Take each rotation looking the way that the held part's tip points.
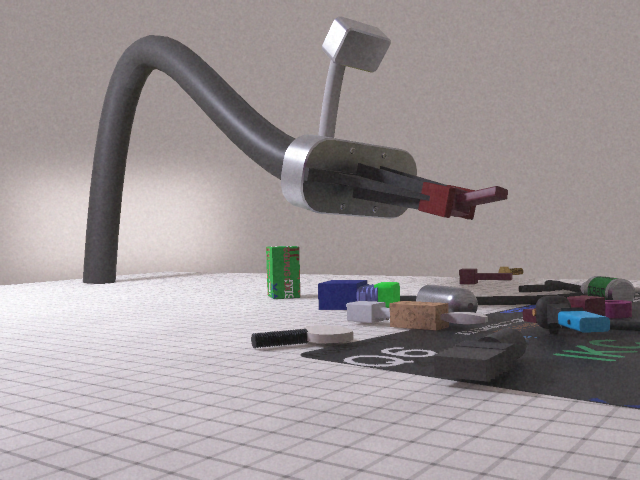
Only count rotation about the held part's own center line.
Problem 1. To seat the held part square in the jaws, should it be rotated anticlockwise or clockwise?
clockwise
